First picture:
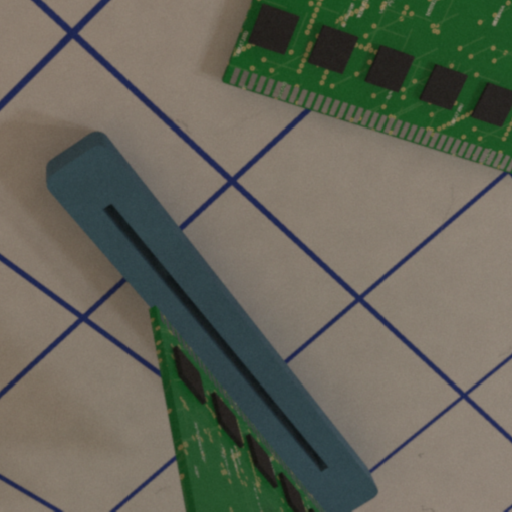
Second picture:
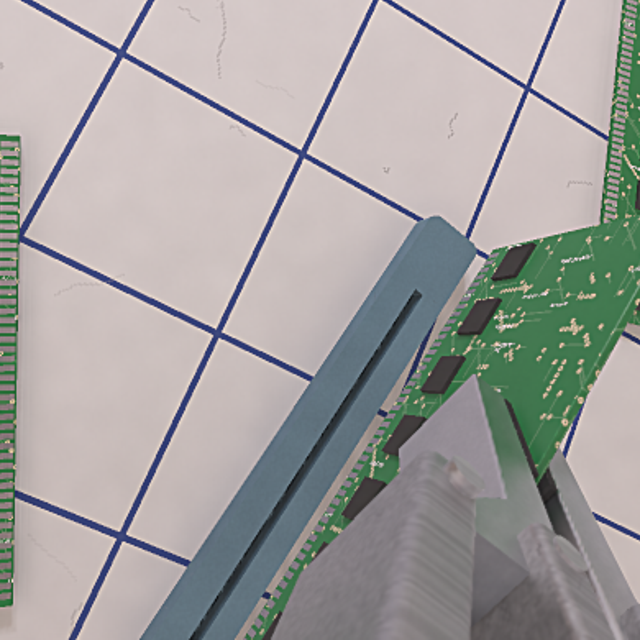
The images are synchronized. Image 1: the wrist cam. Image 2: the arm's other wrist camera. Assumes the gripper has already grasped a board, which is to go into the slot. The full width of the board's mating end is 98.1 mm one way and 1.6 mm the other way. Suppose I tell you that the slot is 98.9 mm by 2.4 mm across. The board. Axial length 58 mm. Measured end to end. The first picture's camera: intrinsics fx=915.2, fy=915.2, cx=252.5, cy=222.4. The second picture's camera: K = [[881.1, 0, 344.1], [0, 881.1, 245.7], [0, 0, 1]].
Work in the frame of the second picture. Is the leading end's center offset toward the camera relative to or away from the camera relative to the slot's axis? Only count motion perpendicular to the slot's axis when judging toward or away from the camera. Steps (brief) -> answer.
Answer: The second picture: leading end at [376, 438], slot at [306, 467]
The first picture: leading end at [271, 451], slot at [228, 352]
Let g be the gap along the axis, d the offset away from the second picture's camera, and s the offset downward in the second picture
s ≈ -9.9 mm
In the second picture it looks 11.3 mm out along the axis: 0.32 g + 0.94 d + 0.07 s = 11.3
In the first picture it looks 23.6 mm out along the axis: 0.61 g + 0.47 d - 0.64 s = 23.6
Solving: g = 25.0 mm, d = 4.2 mm
So: Away
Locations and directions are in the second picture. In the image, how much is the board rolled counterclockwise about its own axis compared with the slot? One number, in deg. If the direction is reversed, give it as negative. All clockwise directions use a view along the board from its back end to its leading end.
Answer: -1
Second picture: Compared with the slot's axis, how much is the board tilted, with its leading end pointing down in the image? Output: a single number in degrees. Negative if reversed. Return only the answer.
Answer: 1
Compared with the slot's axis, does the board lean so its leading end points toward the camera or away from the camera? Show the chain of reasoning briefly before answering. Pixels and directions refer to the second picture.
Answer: If it were straight, the board would be seen about 23° from end-on
It's seen about 24° from end-on
Its back end leans 24 - 23 = 1° away from the camera, so its leading end points toward the camera
So: Toward
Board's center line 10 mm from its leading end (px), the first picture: [281, 484]
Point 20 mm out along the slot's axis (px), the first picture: [244, 405]
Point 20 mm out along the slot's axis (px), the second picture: [335, 478]
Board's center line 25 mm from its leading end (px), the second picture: [433, 448]
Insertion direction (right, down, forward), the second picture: [-0.34, 0.12, 0.93]
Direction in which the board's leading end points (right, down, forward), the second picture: [-0.37, 0.13, 0.92]
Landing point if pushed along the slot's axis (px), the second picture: [334, 429]
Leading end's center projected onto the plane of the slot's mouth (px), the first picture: [248, 381]
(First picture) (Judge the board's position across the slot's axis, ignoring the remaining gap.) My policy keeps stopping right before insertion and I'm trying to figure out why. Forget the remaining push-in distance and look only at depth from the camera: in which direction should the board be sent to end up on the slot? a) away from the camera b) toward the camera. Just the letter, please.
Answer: b
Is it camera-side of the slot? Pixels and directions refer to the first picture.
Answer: No.
